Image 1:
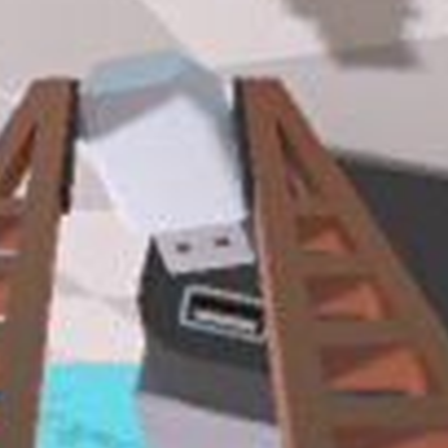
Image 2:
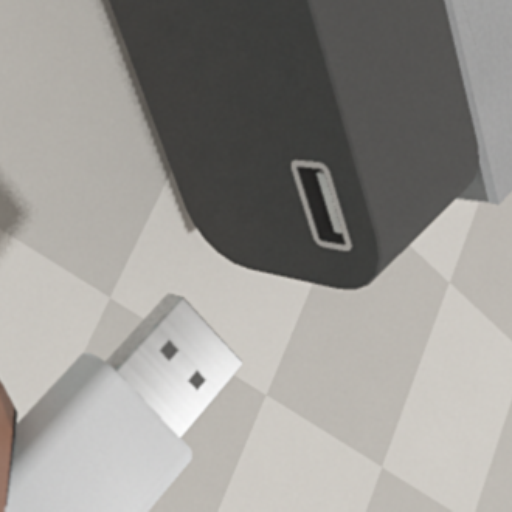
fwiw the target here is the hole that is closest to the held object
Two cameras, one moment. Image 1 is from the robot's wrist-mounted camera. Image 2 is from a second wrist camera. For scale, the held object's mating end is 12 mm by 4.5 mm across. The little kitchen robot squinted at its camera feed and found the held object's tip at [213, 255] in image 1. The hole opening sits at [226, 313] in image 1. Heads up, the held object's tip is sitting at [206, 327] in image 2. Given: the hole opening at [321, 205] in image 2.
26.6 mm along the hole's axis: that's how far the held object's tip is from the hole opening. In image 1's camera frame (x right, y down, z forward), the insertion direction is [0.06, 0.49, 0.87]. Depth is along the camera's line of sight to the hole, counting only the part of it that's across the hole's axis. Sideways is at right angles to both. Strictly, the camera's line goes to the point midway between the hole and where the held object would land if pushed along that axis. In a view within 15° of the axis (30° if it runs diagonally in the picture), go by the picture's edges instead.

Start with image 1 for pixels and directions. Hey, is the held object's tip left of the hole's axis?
yes
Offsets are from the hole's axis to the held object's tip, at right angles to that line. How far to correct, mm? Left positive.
-2 mm
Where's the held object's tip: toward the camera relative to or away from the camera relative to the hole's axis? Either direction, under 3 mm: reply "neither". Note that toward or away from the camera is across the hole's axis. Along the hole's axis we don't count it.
neither
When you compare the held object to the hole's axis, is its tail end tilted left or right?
left
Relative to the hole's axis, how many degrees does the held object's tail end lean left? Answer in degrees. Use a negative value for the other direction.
+13.0
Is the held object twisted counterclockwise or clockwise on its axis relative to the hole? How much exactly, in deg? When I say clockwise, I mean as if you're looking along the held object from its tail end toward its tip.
14.6° counterclockwise
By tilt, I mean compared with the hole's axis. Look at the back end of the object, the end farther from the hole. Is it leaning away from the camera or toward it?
Away
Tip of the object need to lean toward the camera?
No
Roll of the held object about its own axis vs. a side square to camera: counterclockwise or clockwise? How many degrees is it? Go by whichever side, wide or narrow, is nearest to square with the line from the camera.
18.9° clockwise
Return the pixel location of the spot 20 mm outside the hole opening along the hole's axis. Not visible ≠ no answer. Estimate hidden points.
[226, 265]
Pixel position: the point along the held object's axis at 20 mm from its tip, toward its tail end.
[174, 165]
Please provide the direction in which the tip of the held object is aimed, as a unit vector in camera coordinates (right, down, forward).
[0.28, 0.65, 0.71]
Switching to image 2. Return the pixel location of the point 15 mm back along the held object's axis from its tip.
[123, 421]
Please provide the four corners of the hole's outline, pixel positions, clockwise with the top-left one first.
[295, 165], [323, 168], [346, 245], [319, 240]
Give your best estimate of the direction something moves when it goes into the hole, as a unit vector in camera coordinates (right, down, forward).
[0.67, -0.47, 0.57]
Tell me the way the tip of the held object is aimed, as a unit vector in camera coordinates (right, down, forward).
[0.66, -0.68, 0.33]
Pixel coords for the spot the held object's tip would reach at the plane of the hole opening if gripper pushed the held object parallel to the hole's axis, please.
[332, 215]
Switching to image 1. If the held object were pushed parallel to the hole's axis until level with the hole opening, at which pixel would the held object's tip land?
[215, 320]
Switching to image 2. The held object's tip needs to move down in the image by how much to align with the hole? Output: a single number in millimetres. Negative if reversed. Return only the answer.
-2
